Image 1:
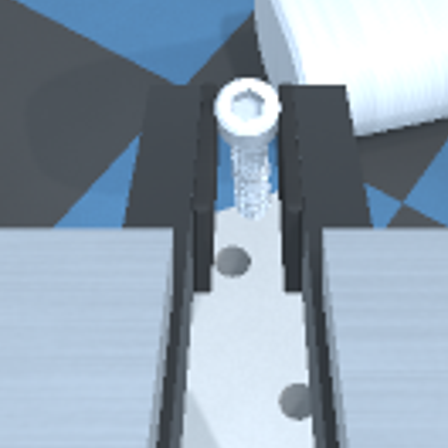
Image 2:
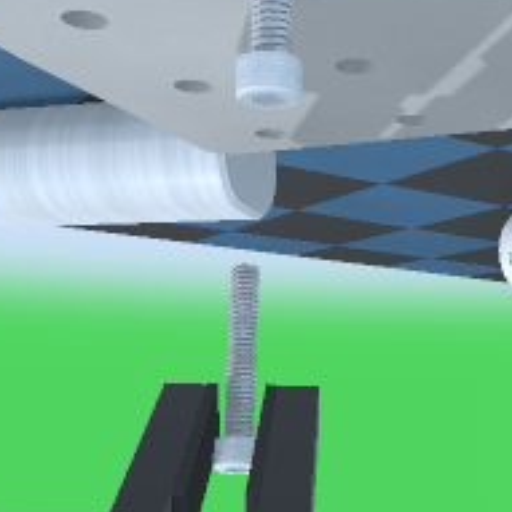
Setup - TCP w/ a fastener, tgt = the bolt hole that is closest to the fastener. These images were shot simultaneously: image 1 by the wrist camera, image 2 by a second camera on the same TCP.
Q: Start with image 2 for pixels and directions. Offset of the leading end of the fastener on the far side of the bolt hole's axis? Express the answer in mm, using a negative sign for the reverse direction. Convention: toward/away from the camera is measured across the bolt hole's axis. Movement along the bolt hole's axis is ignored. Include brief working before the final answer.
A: Image 2: tip at (245, 268), bolt hole at (271, 134)
Image 1: tip at (252, 204), bolt hole at (232, 261)
Let g be the gap along the axis, d the offset away from image 2's camera, and s the offset to the right in image 2
s ≈ -3.8 mm
In image 2 it looks 22.7 mm out along the axis: 0.96 g + 0.28 d = 22.7
In image 1 it looks 8.2 mm out along the axis: 0.53 g + 0.84 d + 0.1 s = 8.2
Solving: g = 25.3 mm, d = -5.8 mm
=> -5.8

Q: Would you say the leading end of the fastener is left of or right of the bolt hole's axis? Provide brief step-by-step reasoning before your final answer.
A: Tip at (245, 268), bolt hole at (271, 134)
Gap along the axis ≈ 25.3 mm
Pushed straight in, it lands at (250, 123)
Its miss has a component of 21.4 px left
Scale that way ≈ 5.7 px/mm
Offset = 21.4 / 5.7 = 3.8 mm
=> left

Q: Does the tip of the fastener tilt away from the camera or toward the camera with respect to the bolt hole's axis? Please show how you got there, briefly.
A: If it were straight, the fastener would be seen about 82° from end-on
It's seen about 67° from end-on
Its tail end leans 82 - 67 = 15° toward the camera, so its tip points away from the camera
=> away
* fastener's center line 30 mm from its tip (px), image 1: (248, 119)
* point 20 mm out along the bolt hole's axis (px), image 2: (268, 244)
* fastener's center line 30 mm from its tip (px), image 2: (238, 443)
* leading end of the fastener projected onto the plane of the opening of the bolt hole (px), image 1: (252, 294)
